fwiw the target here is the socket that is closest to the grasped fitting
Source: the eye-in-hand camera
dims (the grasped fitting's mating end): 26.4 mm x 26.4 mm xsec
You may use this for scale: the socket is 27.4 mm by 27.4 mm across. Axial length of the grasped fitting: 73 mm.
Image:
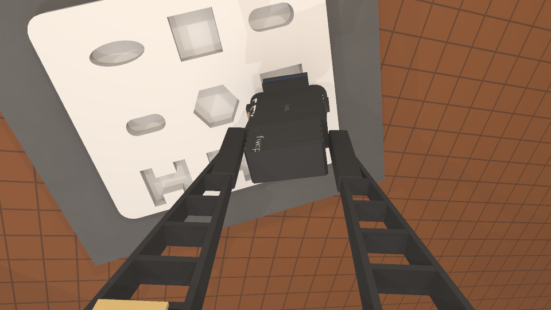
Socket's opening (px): (284, 89)
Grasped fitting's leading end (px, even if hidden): (288, 94)
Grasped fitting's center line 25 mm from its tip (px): (287, 113)
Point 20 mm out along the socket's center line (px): (292, 99)
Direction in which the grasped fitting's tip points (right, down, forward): [0.04, -0.56, 0.82]
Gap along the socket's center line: 10.2 mm
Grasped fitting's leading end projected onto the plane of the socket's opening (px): (284, 89)
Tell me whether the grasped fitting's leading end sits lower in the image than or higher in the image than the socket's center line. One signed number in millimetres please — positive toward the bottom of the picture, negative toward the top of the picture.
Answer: +0.2
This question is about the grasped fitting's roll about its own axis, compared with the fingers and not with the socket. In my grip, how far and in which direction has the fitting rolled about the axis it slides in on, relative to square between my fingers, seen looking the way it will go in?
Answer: 10.4° counterclockwise
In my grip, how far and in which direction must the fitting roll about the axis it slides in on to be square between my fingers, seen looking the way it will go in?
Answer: 10.4° clockwise
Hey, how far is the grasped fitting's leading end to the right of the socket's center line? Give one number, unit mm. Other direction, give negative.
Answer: 0.0
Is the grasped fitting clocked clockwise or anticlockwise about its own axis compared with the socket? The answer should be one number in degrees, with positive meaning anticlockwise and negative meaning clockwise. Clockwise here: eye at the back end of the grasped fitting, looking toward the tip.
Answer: 0.0
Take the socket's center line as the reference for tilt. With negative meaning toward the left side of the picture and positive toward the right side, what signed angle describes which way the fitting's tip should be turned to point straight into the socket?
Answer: -15.1°
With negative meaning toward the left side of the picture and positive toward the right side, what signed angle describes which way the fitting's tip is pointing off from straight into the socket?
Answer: +15.1°
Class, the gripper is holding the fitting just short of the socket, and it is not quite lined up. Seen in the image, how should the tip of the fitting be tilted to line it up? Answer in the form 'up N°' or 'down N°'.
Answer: down 6.3°
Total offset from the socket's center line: 0.2 mm
